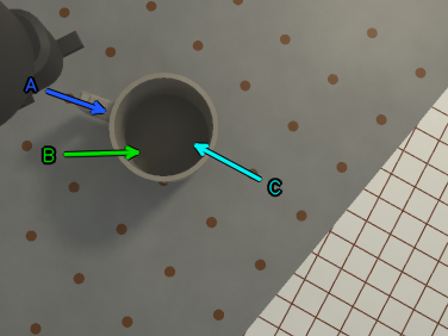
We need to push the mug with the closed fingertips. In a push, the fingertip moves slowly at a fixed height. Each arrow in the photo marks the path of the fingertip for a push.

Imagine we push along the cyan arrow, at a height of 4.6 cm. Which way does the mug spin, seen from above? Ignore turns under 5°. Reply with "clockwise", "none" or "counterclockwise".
none

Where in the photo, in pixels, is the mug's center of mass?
(158, 130)
